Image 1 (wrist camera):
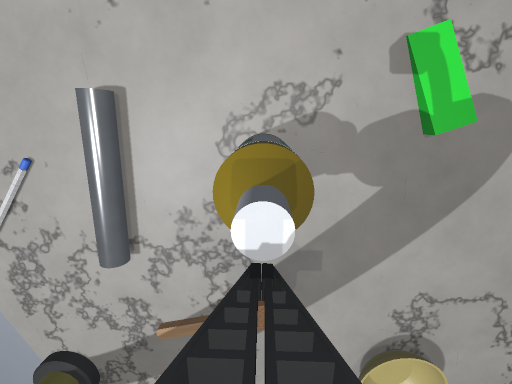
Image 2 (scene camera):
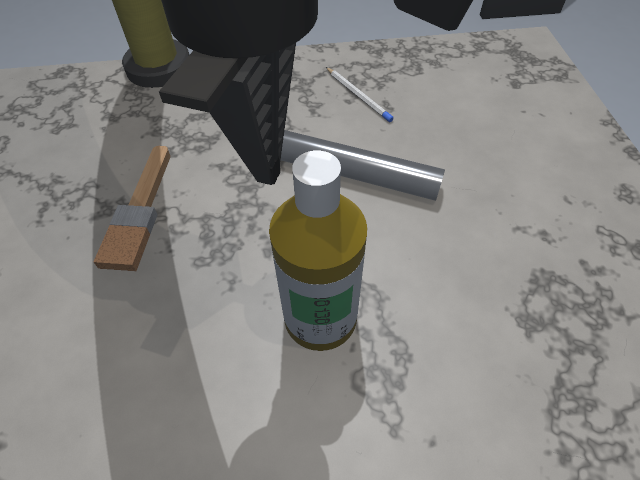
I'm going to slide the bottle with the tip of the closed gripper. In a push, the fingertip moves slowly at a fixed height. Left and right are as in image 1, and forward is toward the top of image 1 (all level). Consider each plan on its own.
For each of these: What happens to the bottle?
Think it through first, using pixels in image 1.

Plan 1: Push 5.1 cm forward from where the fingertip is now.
Center of mass: (263, 176)
Path: (261, 273) to (263, 179)
The push is 17.4 cm up, and the edge of the base is 3.3 cm past the center of mass.
Tipping takes table friction over about 0.2, and most tables have more.
Answer: It starts to tip over.

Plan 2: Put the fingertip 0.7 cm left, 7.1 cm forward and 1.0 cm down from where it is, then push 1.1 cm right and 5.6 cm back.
Center of mass: (263, 176)
Path: (248, 136) to (268, 238)
The push is 16.4 cm up, and the edge of the base is 3.3 cm past the center of mass.
Tipping takes table friction over about 0.2, and most tables have more.
Answer: It starts to tip over.
